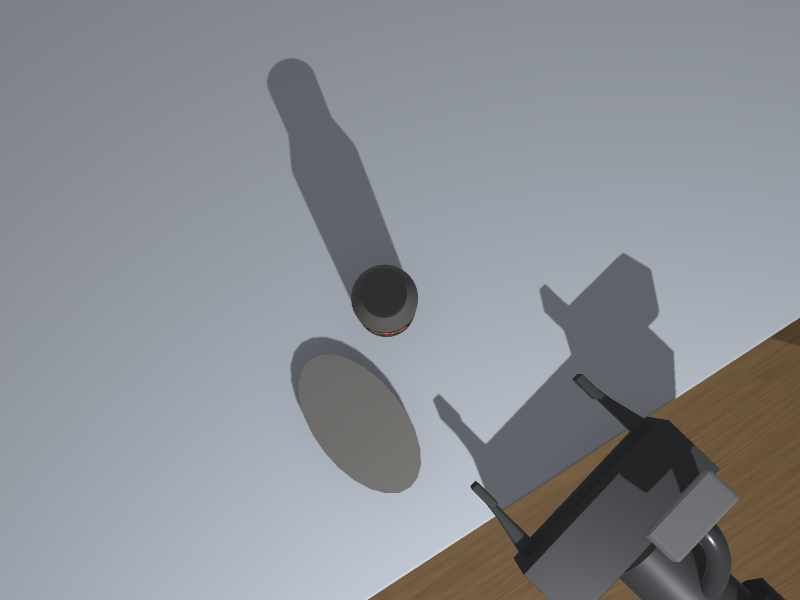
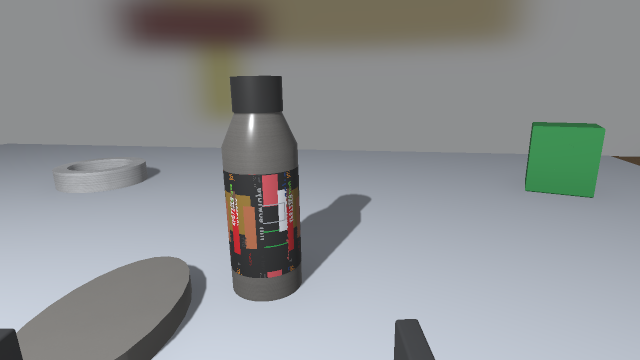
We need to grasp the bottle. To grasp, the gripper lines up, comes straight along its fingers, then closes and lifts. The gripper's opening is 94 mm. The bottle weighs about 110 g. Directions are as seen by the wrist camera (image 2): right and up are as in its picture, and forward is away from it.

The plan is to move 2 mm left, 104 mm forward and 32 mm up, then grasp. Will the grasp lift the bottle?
No

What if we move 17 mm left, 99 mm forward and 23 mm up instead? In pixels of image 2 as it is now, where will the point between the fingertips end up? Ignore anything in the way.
(233, 218)

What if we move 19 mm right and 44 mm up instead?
(285, 176)
